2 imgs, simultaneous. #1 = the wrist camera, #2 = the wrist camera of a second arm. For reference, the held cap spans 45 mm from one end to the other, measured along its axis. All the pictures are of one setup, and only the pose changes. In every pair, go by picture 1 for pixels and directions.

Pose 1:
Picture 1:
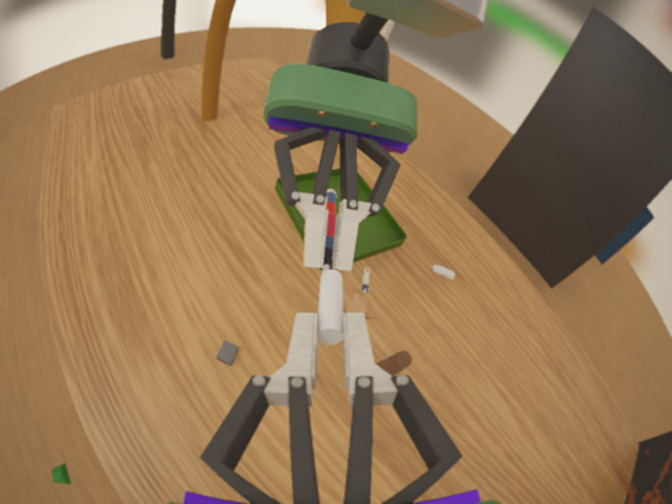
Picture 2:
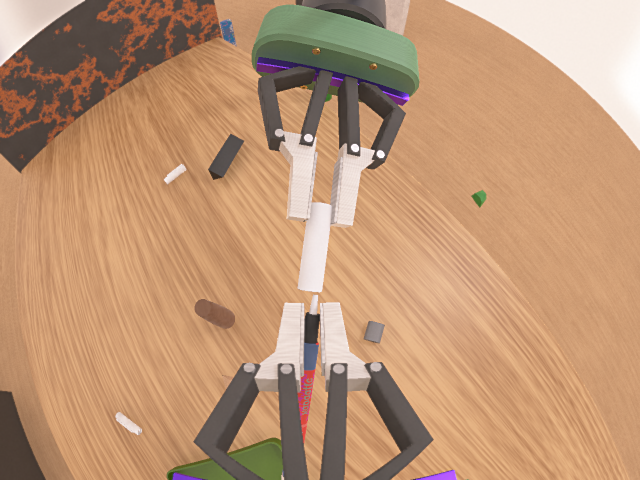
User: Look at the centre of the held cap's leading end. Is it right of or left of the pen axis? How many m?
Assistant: 0.004 m right

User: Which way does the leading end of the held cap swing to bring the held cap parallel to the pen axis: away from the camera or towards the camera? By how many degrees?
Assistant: 0°
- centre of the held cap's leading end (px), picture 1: (331, 277)

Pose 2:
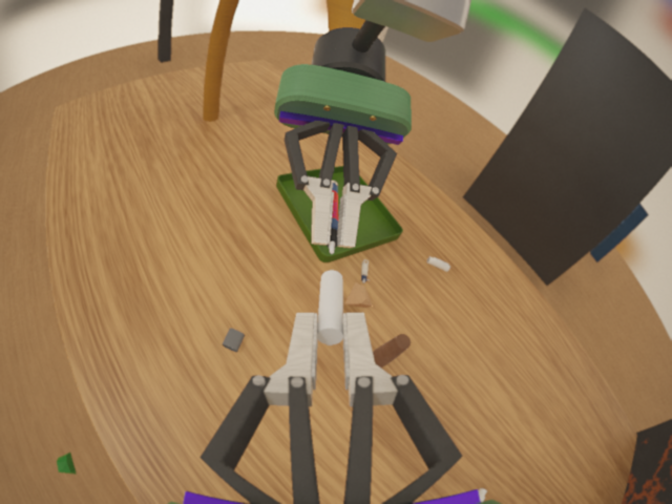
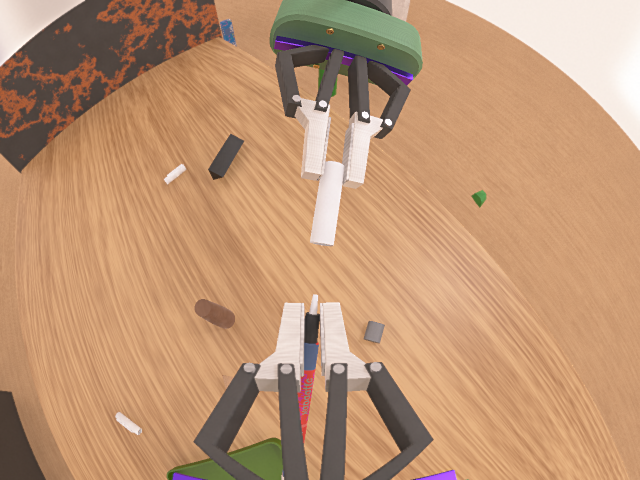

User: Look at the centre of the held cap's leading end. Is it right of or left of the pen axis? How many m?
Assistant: 0.000 m

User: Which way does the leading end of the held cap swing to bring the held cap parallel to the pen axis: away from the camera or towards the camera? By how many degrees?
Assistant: 0°
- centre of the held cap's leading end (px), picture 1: (331, 278)
